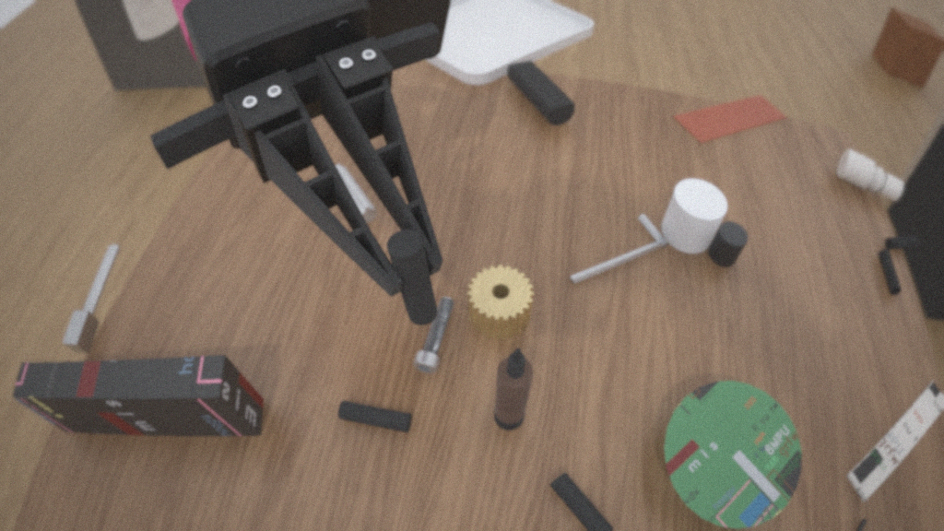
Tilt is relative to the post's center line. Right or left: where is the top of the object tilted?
left

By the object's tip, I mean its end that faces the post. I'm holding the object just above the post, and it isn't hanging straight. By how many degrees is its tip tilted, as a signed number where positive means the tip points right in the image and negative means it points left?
3°

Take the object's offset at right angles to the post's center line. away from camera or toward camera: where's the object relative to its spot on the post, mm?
toward camera, 1 mm

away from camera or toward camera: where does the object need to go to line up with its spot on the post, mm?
away from camera, 1 mm

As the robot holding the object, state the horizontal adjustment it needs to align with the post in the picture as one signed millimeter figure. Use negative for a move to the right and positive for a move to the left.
-32 mm

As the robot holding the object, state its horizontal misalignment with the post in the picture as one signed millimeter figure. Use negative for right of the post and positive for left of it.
+32 mm
